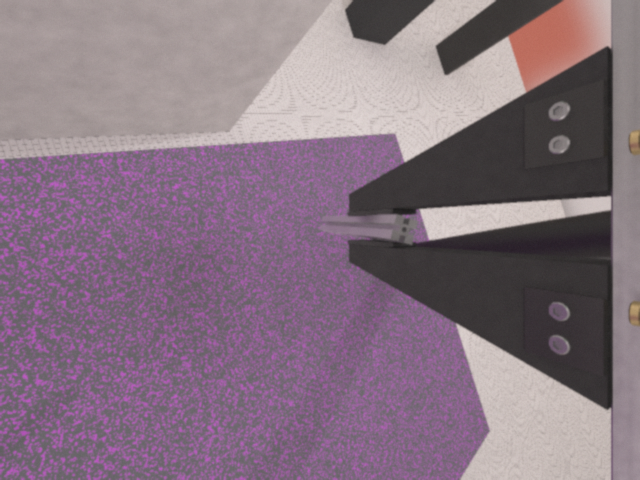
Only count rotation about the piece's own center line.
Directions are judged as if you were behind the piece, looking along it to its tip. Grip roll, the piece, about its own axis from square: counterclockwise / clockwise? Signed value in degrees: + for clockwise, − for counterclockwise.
15

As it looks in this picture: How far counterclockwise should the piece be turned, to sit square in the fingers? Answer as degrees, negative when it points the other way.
15

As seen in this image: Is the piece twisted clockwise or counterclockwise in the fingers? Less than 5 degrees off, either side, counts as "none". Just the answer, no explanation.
clockwise
